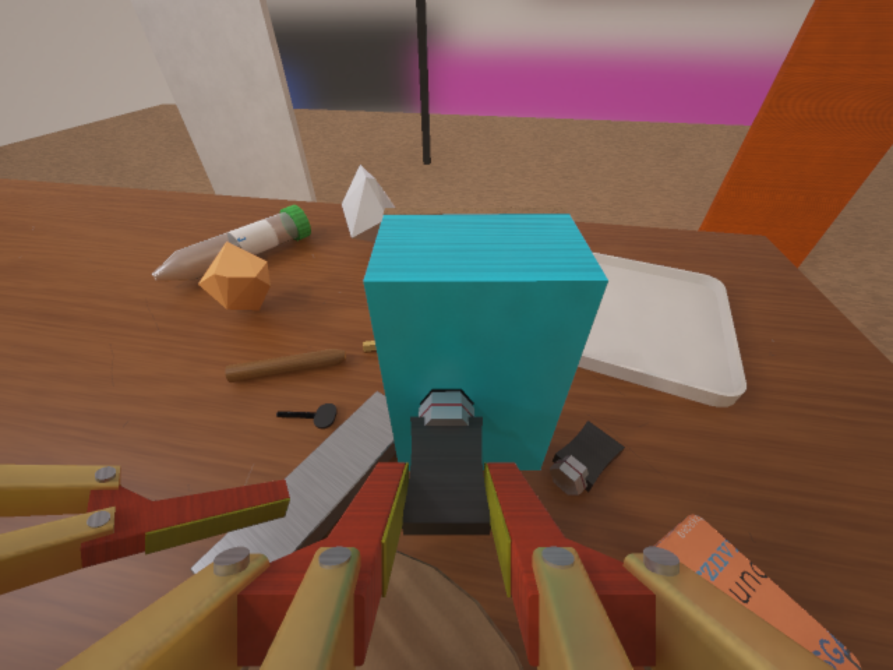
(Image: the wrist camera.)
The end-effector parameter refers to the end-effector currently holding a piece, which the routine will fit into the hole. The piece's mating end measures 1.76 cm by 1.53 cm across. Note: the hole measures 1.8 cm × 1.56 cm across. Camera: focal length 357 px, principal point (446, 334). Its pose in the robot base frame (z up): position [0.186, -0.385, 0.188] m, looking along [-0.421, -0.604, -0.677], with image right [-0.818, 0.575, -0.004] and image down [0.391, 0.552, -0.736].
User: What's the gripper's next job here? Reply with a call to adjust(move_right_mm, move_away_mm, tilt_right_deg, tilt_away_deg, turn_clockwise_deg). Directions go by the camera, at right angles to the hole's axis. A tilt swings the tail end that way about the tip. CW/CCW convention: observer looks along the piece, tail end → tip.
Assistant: adjust(0.0, 0.1, 0, 0, 0)
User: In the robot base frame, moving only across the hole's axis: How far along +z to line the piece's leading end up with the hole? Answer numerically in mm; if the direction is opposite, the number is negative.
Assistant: -0.1
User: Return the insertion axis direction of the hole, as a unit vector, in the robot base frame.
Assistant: [-0.57, -0.82, 0.00]
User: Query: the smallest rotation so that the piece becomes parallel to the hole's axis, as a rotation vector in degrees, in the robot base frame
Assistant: [0, 0, 0]
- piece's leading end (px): (446, 406)
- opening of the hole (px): (446, 403)
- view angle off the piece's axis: 54°
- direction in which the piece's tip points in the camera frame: [0.00, -0.68, 0.74]
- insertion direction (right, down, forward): [0.00, -0.68, 0.74]
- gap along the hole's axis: 0.9 mm
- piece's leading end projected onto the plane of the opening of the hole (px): (446, 403)
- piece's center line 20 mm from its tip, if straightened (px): (446, 464)
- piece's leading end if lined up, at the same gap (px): (446, 406)
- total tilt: 0°
